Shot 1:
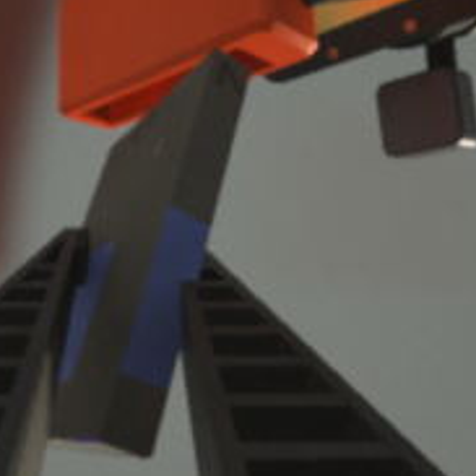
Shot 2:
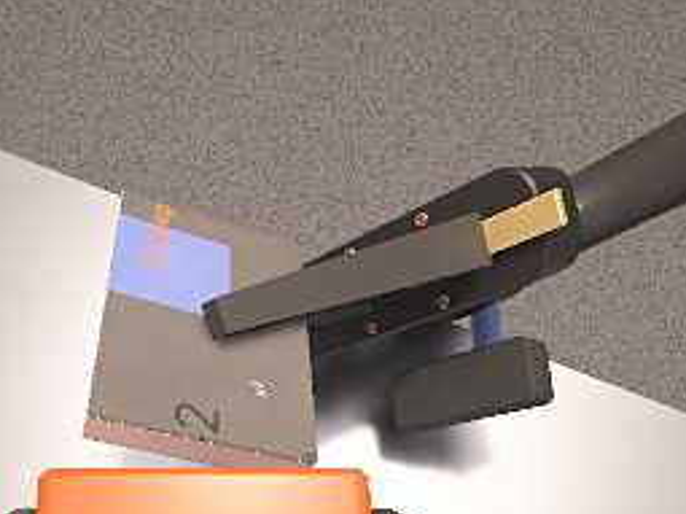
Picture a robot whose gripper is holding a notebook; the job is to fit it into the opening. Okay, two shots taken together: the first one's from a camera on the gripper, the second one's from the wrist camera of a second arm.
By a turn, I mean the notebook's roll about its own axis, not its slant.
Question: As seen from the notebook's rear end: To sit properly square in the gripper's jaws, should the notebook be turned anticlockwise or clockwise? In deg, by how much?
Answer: Anticlockwise, 27.3°
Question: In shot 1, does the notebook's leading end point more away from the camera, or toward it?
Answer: Away
